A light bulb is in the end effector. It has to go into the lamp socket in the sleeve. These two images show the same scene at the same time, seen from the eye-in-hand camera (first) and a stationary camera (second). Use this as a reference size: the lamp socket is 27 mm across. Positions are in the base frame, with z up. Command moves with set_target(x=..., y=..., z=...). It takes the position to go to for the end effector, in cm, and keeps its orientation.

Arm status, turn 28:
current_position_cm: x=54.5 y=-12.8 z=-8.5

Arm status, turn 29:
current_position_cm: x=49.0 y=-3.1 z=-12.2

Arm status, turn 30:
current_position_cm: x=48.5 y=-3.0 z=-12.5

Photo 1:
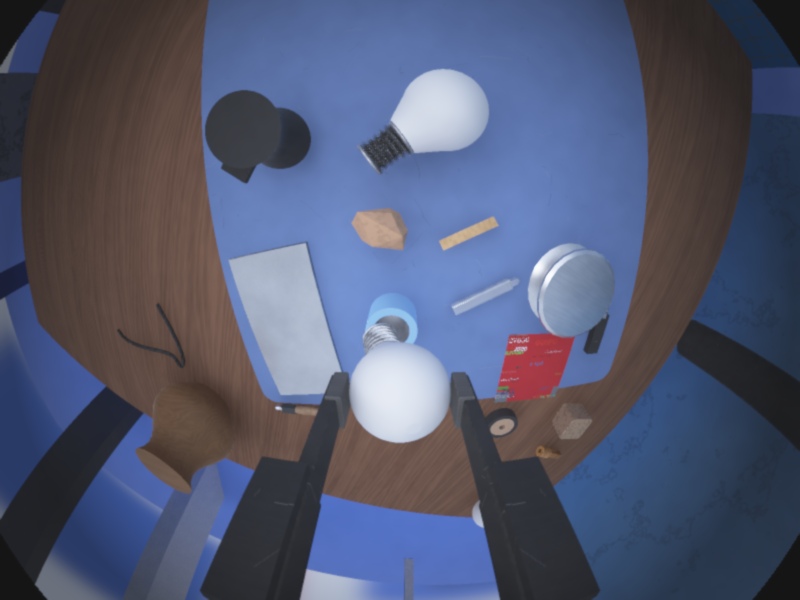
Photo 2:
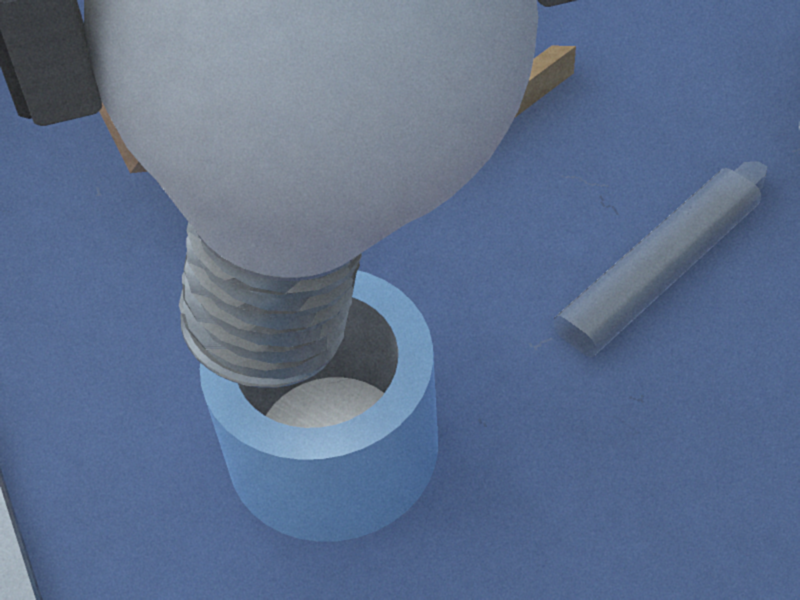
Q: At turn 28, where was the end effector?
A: x=54.5 y=-12.8 z=-8.5

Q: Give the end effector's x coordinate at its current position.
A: 48.5

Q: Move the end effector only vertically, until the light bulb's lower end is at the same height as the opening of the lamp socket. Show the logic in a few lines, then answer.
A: Now at x=48.5 y=-3.0 z=-12.5
Move by x=0.0 y=0.0 z=-1.1
x: 48.5 + 0.0 = 48.5
y: -3.0 + 0.0 = -3.0
z: -12.5 - 1.1 = -13.6
So: set_target(x=48.5, y=-3.0, z=-13.6)
